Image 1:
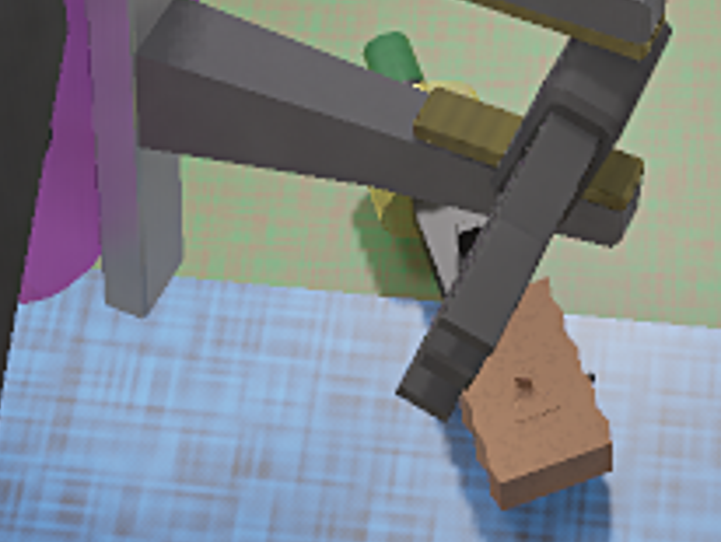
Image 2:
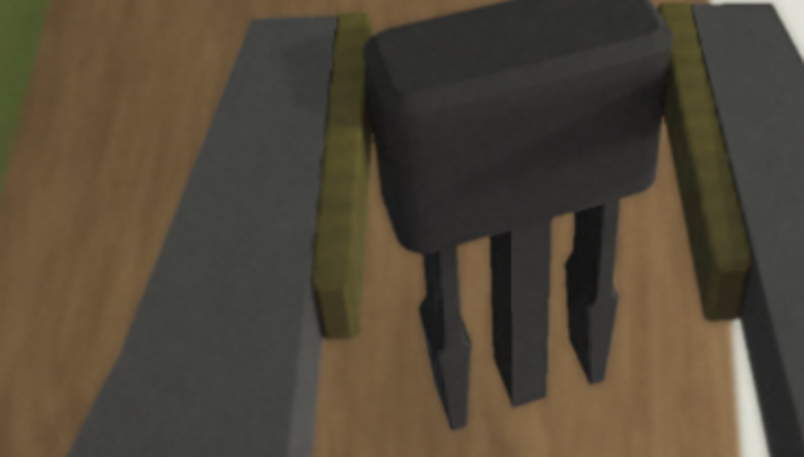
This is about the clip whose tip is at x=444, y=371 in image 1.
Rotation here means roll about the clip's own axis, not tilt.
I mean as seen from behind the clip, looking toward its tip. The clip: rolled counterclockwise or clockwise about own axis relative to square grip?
Counterclockwise

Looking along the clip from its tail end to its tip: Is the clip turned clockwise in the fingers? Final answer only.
No

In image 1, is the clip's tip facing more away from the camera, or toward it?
Toward

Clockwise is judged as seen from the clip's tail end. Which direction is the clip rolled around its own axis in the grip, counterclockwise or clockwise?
Counterclockwise
